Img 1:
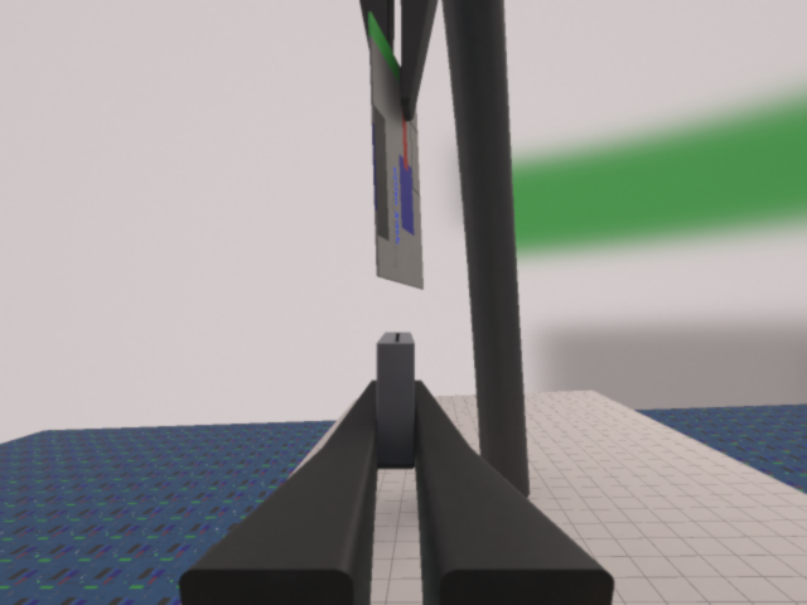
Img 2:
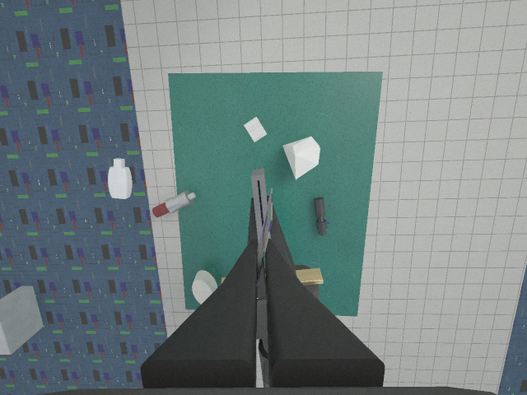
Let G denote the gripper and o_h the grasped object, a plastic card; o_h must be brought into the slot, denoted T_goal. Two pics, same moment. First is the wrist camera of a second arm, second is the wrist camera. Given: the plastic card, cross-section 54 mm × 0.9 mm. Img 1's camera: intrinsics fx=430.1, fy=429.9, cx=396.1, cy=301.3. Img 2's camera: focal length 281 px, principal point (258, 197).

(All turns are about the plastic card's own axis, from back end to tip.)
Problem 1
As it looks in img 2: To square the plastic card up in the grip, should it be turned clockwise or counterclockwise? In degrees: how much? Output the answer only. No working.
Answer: counterclockwise, 13°

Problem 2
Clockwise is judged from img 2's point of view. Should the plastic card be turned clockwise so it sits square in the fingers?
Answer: no
